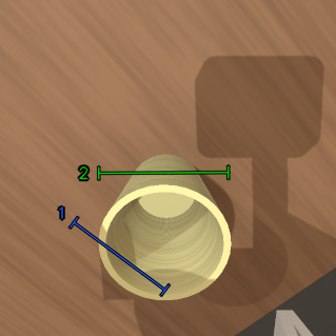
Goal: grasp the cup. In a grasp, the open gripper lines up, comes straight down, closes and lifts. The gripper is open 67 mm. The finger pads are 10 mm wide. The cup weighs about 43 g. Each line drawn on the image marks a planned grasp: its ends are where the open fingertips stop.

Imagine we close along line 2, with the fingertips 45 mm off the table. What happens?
It slips out as the fingers close.
